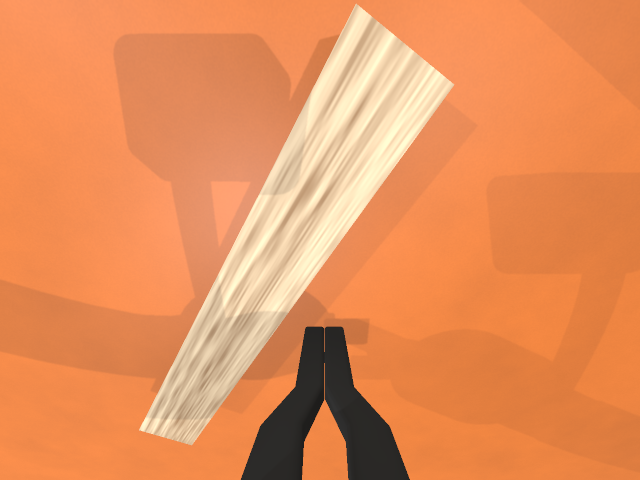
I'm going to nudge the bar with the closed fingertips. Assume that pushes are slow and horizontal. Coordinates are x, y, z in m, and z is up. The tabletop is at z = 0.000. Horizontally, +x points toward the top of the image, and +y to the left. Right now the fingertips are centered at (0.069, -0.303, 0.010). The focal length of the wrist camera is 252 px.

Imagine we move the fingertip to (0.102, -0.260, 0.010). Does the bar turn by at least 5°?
Yes.

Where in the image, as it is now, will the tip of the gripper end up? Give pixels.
(224, 278)

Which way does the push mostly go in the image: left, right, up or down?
left

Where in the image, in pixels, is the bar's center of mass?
(245, 302)

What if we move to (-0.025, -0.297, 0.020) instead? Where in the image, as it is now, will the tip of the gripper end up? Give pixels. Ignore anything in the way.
(314, 457)

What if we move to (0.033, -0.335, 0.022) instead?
(388, 406)
